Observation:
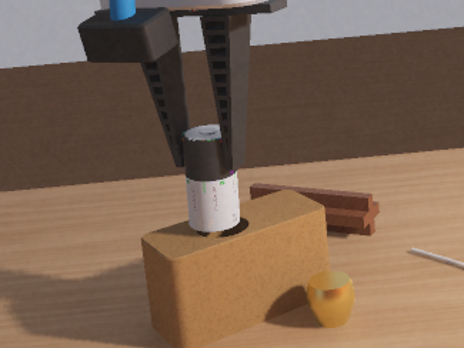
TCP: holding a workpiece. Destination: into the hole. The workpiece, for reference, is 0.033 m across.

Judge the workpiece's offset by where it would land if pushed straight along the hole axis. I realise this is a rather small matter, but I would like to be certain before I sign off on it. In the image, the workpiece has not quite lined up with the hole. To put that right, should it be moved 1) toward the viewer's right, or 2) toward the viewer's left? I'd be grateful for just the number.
1
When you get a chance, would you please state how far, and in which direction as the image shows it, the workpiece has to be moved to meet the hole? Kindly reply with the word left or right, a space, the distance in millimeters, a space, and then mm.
right 4.6 mm
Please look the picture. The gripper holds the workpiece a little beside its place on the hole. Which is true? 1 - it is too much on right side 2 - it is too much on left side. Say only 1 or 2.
2
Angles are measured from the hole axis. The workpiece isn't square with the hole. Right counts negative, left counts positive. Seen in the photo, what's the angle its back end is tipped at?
-2°
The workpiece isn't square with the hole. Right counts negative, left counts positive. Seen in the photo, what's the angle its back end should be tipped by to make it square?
2°
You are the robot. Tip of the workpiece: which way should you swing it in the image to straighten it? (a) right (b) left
a
